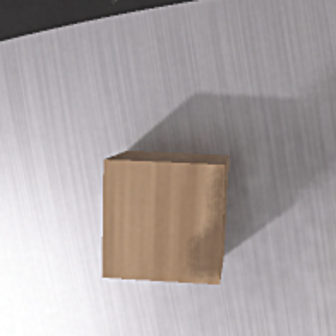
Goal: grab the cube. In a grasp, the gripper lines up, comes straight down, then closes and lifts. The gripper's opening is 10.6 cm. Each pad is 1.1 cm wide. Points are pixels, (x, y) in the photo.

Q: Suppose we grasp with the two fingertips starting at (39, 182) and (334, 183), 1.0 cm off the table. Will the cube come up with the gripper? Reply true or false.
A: true
